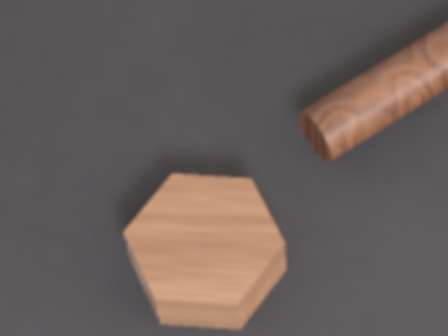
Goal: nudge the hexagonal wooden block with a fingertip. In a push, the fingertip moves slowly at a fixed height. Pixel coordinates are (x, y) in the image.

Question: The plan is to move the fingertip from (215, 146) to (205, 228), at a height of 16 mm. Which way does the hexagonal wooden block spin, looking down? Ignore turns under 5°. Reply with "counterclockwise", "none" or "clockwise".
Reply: none
